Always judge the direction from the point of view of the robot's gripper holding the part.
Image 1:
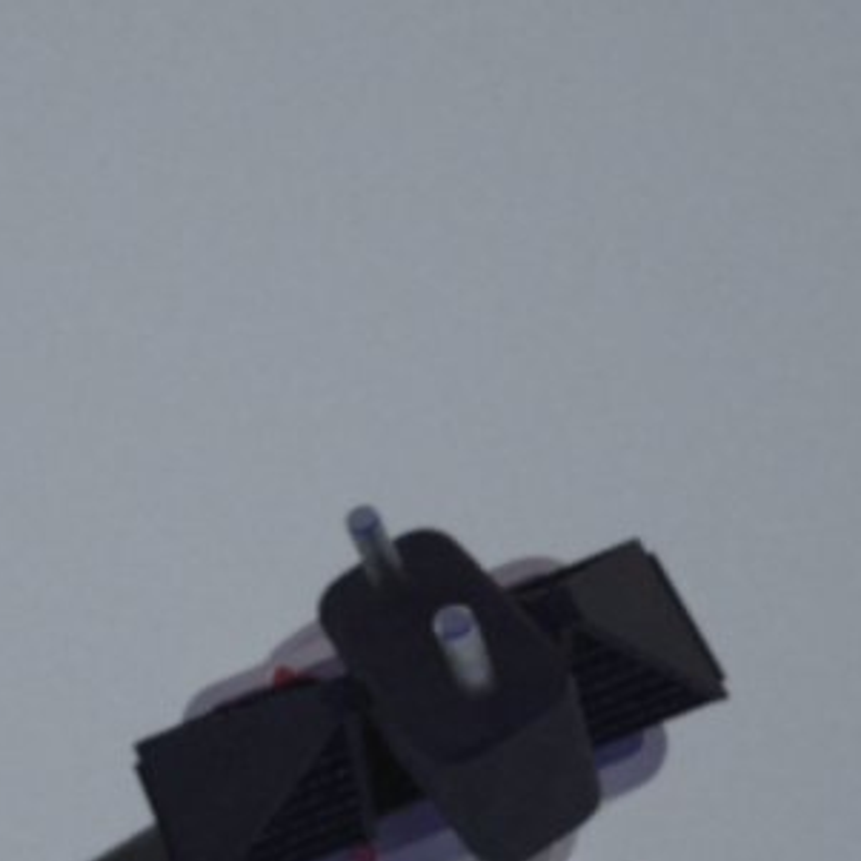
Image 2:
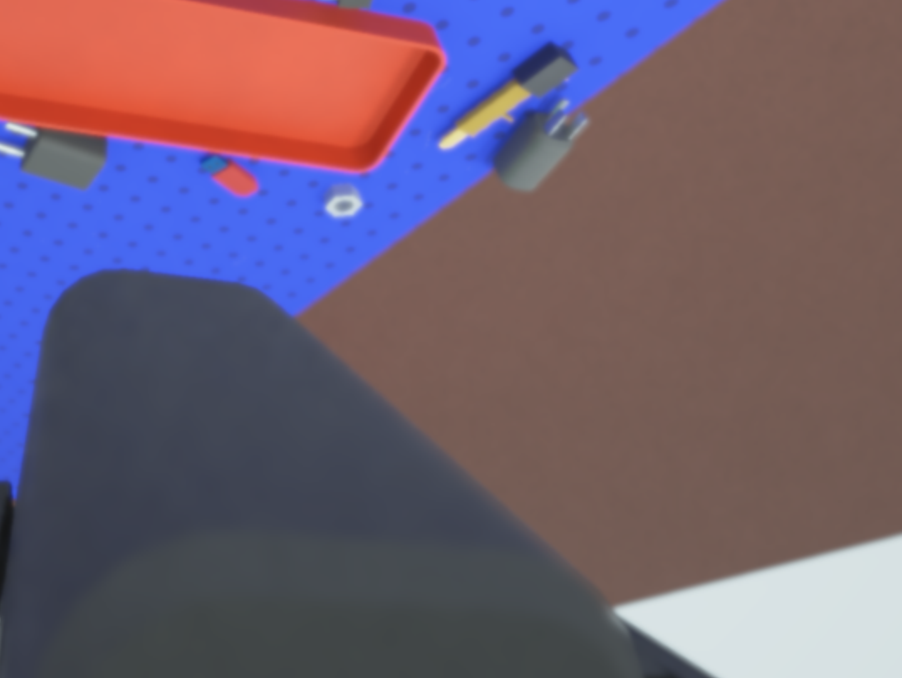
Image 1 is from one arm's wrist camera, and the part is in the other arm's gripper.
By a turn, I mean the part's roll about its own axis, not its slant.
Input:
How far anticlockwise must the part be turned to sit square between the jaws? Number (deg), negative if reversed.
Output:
9
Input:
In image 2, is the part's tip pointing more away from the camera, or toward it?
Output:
away
